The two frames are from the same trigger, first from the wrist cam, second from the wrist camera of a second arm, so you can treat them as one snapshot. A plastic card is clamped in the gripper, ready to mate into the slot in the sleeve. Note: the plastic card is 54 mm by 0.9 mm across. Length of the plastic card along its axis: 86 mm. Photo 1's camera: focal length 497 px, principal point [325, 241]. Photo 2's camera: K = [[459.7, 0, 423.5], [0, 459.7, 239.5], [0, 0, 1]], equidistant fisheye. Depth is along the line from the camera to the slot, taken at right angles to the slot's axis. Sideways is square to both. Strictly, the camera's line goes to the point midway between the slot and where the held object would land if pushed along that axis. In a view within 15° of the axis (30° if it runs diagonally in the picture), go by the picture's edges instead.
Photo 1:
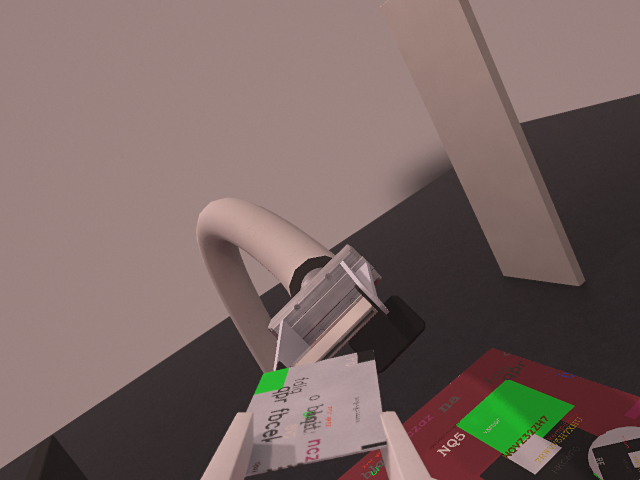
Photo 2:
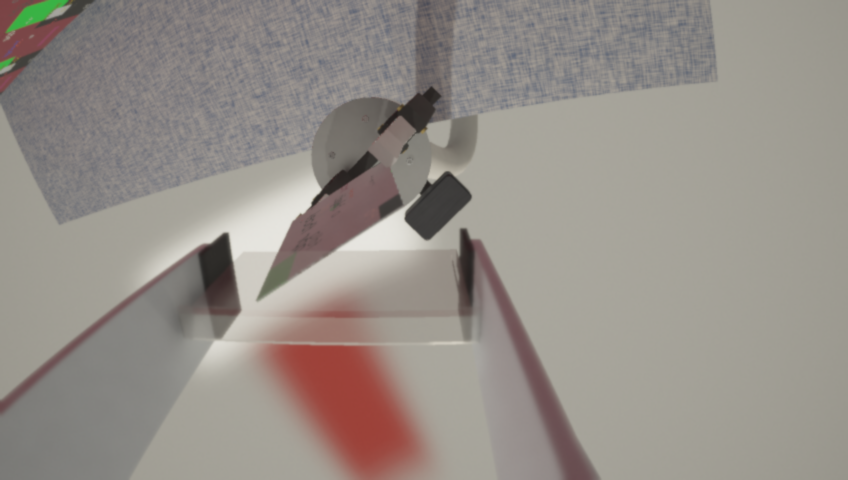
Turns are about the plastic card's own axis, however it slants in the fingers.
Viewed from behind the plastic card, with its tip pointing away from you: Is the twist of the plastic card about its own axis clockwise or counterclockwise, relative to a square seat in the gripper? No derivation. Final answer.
Counterclockwise

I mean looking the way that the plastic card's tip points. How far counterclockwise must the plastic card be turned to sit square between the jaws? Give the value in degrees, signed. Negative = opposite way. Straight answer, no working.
-14

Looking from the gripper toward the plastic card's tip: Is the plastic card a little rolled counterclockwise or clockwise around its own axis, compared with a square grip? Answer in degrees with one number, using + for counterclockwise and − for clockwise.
14
